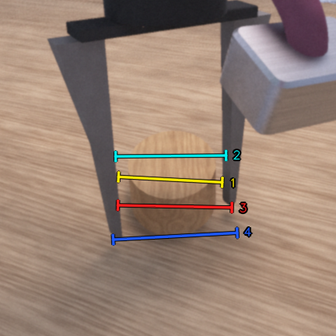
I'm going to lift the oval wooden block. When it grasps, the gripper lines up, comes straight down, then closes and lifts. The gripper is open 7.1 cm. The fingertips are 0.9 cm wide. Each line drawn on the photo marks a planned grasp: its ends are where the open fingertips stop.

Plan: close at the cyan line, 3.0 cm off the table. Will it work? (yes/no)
no
